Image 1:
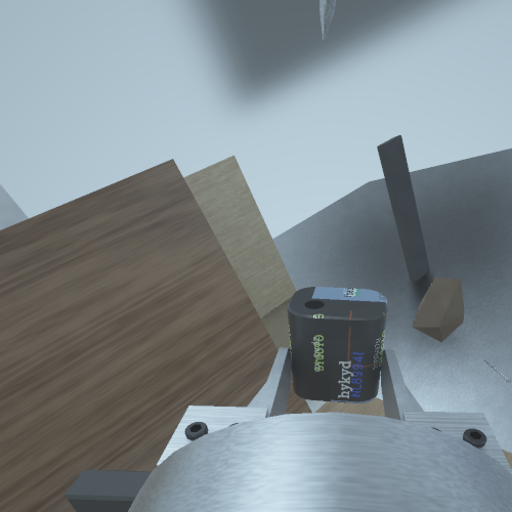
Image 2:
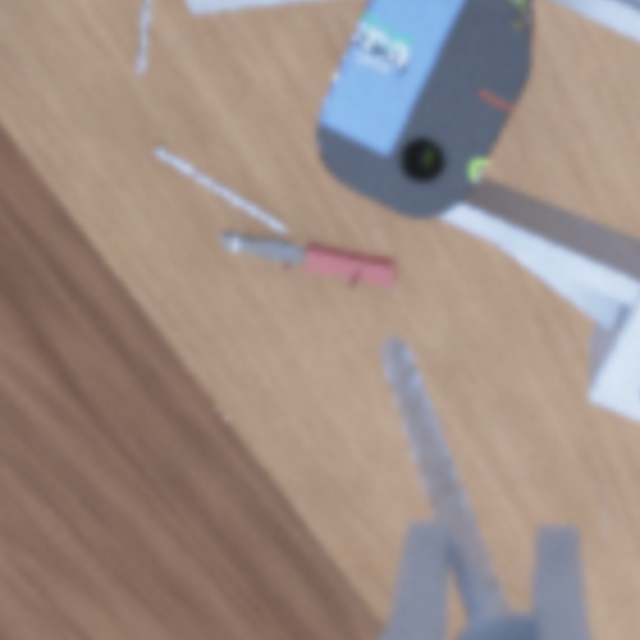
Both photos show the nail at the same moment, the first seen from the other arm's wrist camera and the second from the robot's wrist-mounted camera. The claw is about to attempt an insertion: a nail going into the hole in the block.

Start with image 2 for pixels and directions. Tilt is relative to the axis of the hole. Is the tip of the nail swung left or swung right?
It's swung left.
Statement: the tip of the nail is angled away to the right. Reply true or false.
false
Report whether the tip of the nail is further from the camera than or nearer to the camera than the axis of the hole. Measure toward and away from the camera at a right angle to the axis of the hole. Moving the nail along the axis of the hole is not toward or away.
nearer
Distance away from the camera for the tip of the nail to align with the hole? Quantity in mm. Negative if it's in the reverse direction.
3
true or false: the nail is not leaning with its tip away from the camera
false
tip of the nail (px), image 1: [323, 40]
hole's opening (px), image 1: [314, 304]
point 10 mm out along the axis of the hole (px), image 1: [313, 269]
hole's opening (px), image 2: [422, 160]
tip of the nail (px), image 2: [389, 337]
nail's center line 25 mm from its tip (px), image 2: [430, 451]
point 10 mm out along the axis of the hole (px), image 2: [415, 190]
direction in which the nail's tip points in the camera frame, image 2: [-0.17, -0.50, 0.85]
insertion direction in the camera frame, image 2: [0.05, -0.58, 0.81]
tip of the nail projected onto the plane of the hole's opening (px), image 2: [431, 139]
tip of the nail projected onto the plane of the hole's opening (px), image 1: [324, 304]
